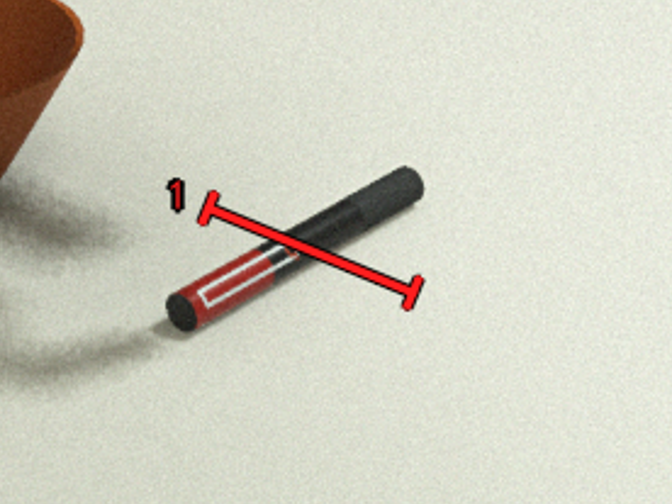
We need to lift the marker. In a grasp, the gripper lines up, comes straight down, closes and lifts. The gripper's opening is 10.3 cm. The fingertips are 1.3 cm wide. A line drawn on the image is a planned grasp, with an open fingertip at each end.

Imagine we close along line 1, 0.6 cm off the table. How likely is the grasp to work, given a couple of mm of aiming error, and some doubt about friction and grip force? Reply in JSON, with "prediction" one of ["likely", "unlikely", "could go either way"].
{"prediction": "likely"}
